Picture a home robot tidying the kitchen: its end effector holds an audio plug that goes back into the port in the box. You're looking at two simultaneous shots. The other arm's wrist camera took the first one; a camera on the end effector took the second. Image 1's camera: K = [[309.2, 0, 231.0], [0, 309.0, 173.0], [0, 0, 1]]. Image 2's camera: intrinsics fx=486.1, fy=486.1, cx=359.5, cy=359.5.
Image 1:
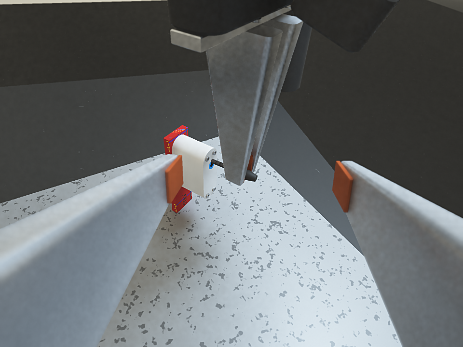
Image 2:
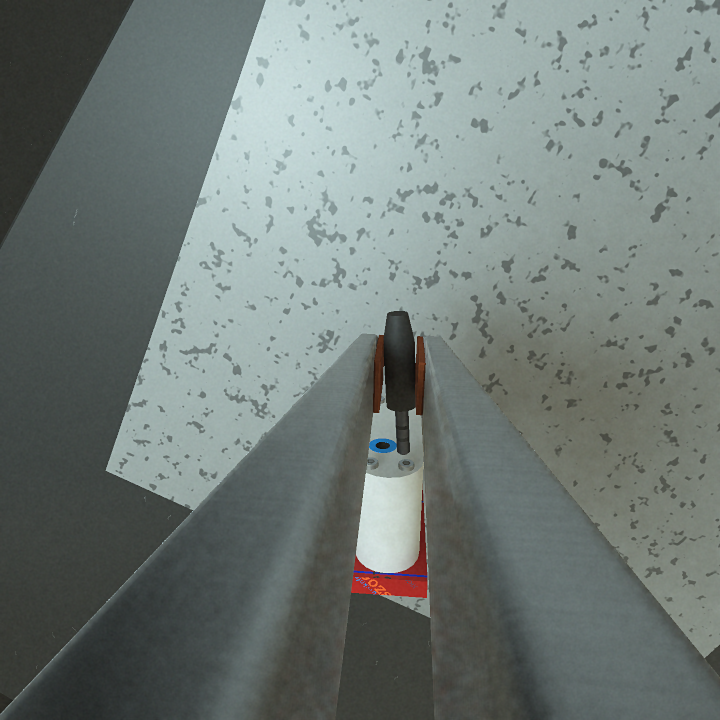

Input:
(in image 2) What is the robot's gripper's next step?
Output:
Swing the audio plug's rear end 4° right, pivoting on its tip. Move the audio plug 0.58 cm left and 1.00 cm away from the camera. Then guide it straight in.
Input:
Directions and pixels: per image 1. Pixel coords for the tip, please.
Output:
[211, 160]
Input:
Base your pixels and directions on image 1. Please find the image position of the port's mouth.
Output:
[211, 164]
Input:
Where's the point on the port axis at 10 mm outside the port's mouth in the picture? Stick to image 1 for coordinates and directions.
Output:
[222, 169]
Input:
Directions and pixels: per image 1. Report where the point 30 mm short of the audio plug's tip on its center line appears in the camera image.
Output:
[245, 174]
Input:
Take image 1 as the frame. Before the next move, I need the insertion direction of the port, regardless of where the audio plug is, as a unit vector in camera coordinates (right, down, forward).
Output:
[-0.84, -0.39, 0.38]
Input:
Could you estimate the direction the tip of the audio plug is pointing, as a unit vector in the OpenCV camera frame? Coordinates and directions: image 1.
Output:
[-0.87, -0.35, 0.33]
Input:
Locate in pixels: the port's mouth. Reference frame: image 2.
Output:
[382, 445]
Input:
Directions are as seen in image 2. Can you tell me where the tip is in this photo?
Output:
[403, 452]
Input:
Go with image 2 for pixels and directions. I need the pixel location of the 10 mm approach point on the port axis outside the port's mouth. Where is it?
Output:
[383, 414]
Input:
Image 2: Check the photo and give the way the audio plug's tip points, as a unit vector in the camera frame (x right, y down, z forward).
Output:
[0.07, 0.94, 0.34]
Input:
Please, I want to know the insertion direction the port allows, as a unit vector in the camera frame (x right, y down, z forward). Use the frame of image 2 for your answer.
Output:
[0.00, 0.94, 0.35]
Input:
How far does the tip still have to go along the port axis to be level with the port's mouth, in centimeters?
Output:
0.39 cm
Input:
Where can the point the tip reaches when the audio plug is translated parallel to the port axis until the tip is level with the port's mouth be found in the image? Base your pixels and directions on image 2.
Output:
[403, 465]
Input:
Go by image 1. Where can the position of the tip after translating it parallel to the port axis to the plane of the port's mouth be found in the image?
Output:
[207, 158]
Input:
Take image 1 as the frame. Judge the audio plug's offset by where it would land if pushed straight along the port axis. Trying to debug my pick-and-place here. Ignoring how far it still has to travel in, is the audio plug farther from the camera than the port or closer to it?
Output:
Closer
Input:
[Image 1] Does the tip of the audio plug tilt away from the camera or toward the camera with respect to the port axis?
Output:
toward
